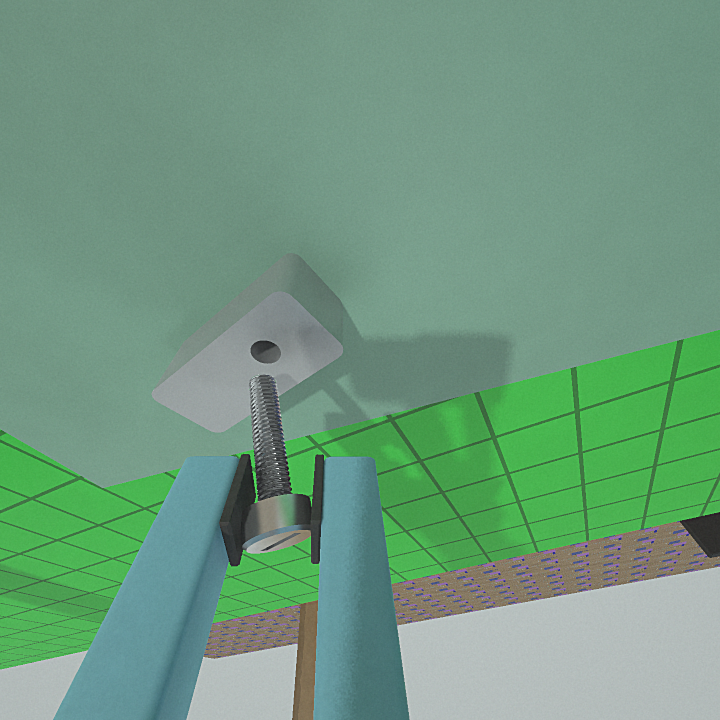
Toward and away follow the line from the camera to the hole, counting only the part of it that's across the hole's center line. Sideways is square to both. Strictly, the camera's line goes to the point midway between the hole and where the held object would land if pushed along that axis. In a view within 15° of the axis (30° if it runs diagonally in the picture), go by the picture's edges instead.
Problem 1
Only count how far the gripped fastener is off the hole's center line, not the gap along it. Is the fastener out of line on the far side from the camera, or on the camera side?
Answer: On the far side from the camera, 5 mm.
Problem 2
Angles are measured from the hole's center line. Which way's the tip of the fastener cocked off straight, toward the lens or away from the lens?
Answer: Toward
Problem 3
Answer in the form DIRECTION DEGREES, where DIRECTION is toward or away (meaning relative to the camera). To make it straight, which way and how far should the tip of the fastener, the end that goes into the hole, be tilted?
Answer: away 5
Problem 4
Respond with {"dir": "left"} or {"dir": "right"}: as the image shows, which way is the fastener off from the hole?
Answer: {"dir": "right"}
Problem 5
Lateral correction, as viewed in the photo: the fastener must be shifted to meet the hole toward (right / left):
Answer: Left
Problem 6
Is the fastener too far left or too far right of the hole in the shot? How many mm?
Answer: Right, 1 mm
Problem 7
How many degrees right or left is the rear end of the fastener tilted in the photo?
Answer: 16° right.
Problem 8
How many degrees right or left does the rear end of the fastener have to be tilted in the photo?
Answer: 16° left.
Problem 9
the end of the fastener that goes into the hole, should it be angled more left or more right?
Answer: right
